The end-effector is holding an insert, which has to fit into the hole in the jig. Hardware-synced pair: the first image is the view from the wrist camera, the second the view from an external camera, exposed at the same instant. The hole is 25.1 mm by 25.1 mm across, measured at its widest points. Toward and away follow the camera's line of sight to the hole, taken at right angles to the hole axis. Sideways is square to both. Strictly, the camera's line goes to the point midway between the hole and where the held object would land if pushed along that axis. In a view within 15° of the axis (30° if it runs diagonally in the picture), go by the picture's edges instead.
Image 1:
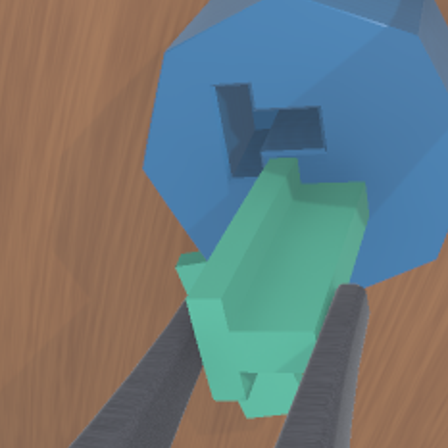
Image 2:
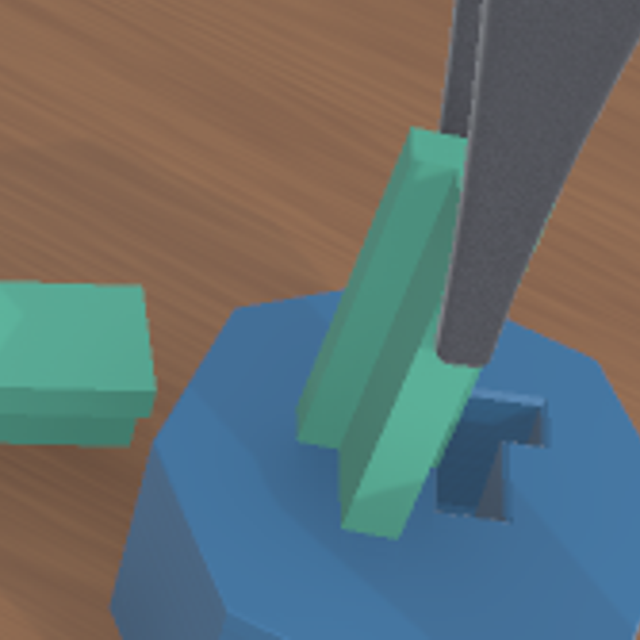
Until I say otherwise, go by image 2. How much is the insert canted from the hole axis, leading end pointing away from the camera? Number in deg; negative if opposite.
-3.6

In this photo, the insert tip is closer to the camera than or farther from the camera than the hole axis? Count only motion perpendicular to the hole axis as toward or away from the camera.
Closer

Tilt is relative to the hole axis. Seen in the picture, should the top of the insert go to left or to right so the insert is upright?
left

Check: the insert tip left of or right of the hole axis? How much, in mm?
14.2 mm left
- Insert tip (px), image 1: (321, 200)
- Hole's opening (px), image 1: (270, 132)
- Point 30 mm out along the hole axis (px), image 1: (243, 194)
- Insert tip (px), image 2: (367, 477)
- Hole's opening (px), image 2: (470, 451)
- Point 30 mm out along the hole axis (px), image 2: (512, 330)
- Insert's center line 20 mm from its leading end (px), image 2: (403, 393)
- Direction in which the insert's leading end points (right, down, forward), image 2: [-0.24, 0.77, 0.59]
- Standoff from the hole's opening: 3.1 mm
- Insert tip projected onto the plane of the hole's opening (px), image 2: (363, 489)
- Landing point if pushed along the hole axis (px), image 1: (323, 193)

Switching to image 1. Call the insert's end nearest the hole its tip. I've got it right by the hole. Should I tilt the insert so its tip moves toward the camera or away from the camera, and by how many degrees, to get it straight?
Tip toward the camera, 3.1°

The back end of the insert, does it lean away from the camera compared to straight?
No
